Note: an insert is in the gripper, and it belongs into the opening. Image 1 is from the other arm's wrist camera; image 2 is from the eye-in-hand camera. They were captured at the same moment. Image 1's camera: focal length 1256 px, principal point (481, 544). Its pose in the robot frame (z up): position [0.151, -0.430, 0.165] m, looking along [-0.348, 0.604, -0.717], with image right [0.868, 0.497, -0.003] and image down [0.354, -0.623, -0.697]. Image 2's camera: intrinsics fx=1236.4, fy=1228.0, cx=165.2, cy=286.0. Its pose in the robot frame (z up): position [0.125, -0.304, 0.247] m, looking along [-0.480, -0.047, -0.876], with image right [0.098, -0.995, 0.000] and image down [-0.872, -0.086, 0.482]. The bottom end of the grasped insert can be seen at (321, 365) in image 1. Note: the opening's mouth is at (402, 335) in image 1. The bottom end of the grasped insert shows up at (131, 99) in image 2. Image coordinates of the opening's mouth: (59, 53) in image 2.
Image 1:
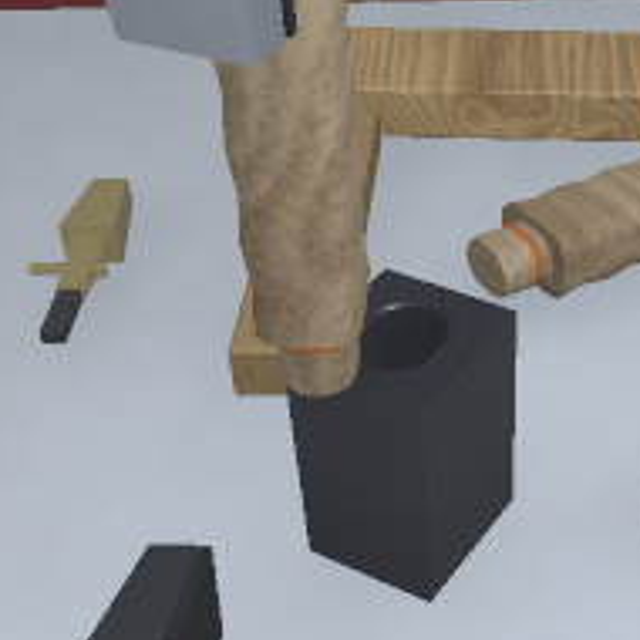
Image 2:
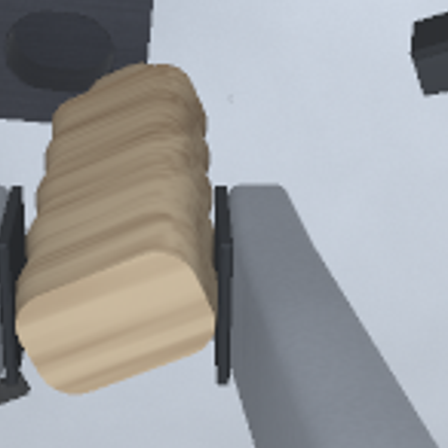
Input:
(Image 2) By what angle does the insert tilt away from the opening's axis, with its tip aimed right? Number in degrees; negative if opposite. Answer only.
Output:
0
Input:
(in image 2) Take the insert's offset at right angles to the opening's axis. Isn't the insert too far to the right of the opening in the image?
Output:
Yes
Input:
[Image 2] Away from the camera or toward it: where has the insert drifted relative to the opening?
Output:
Away from it
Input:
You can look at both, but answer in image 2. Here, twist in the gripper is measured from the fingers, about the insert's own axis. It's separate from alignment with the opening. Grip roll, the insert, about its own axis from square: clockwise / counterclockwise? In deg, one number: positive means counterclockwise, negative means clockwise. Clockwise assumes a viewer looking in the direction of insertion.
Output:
24
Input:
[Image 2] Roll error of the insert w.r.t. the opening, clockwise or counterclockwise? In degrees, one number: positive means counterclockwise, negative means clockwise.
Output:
29
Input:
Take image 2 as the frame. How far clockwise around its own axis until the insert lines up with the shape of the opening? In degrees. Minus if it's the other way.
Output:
29
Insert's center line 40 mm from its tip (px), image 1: (293, 128)
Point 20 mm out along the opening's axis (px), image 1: (396, 227)
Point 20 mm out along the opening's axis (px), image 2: (50, 93)
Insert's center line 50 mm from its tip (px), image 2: (122, 223)
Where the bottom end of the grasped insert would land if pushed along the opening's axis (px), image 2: (131, 98)
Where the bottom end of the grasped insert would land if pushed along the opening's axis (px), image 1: (321, 365)
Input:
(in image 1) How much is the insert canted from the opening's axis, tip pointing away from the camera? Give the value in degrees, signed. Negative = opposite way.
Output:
0
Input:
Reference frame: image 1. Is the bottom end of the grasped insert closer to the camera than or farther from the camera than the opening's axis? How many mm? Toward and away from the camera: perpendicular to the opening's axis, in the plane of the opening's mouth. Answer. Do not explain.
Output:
Closer, 6.3 mm
